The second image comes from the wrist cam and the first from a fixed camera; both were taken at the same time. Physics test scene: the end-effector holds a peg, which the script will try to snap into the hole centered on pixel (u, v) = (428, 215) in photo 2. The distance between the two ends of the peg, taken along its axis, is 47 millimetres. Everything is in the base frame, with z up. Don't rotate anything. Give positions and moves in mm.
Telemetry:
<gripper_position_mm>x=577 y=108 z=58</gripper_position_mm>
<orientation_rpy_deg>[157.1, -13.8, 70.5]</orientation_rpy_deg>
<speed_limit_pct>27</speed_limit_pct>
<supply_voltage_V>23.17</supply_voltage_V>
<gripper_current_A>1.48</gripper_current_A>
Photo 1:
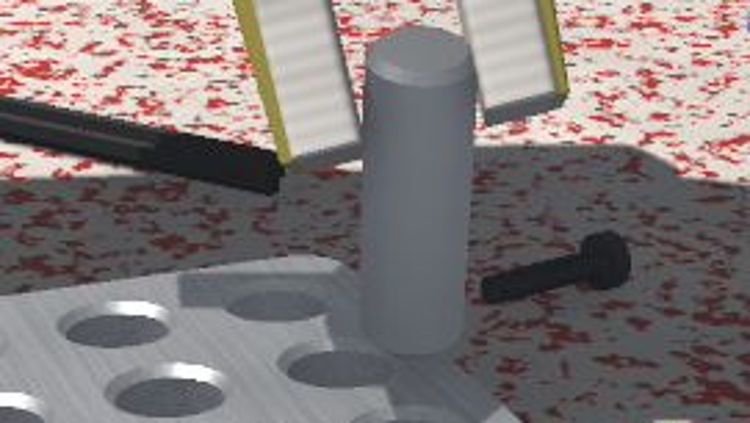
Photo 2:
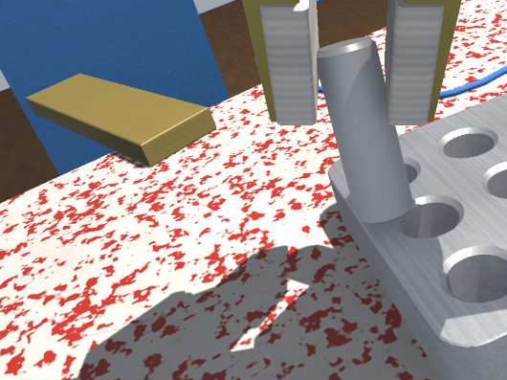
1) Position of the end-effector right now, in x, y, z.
x=577 y=108 z=58
